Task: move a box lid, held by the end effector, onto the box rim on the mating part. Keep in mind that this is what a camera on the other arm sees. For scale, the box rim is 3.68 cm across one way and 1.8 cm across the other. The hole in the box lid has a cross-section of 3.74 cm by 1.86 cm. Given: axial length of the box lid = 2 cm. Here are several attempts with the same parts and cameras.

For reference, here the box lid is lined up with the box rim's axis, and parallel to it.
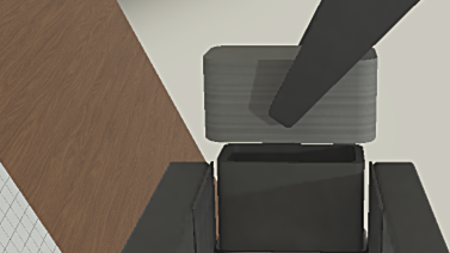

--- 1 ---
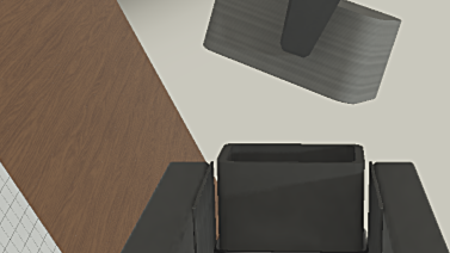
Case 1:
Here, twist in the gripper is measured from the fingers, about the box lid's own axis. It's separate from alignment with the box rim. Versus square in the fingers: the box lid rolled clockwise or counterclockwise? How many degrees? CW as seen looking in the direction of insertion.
29.3° clockwise
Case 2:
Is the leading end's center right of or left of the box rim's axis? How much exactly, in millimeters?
1 mm left
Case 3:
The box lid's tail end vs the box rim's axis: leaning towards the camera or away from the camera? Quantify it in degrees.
0.7° towards

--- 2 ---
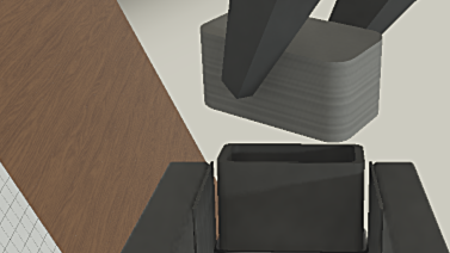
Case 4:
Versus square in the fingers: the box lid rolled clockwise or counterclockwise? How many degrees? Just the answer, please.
12.8° counterclockwise
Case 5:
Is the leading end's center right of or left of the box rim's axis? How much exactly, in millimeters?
0 mm
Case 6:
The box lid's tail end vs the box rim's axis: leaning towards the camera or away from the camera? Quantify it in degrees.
13.0° towards

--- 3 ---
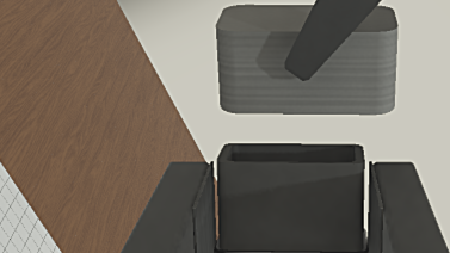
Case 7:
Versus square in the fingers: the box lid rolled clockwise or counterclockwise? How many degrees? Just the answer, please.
0.0°
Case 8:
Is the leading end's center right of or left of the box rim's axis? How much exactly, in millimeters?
4 mm right
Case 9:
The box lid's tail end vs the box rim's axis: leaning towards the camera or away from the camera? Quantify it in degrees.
9.5° towards

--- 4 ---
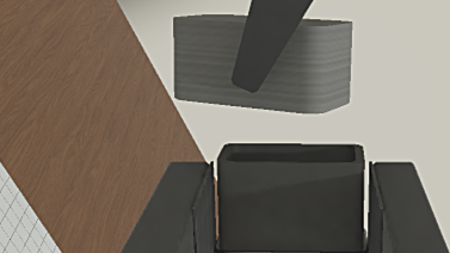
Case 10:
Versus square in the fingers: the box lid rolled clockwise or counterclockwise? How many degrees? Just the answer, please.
21.7° clockwise
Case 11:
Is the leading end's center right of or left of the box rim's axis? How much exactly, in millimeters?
7 mm left
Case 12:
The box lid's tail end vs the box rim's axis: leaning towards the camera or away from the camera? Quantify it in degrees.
2.6° away
